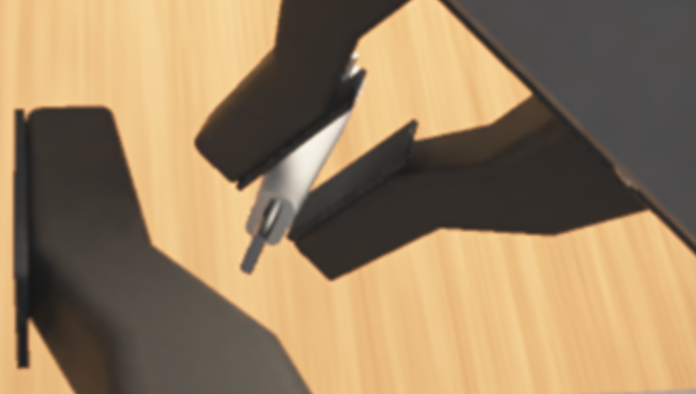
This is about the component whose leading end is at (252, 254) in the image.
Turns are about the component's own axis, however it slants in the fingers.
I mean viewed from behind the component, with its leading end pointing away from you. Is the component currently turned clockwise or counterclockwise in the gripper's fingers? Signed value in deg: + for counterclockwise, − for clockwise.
-24
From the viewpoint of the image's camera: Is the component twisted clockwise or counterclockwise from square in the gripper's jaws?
counterclockwise
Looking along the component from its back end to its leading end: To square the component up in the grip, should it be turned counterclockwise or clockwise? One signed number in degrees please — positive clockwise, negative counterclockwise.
-24
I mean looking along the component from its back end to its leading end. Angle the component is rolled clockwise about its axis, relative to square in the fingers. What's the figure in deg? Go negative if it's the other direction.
24
